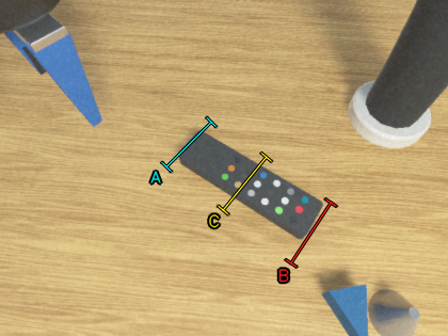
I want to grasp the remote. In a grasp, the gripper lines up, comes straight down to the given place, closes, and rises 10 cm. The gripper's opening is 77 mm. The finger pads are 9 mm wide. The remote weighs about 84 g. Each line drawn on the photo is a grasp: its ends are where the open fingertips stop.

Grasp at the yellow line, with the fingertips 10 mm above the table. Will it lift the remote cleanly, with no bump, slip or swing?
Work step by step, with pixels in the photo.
Open fingertips: (223, 210) and (266, 157)
Way in: clear.
The fingers overlap it by 7 mm from their tips.
Width at the pads: 41 mm
Once gripped, the pads press on it head-on.
Weight: about 84 g
Center of mass: (247, 181), 1 mm horizontally from the middle of where it's gripped
The pads can hold that.
Answer: Yes.
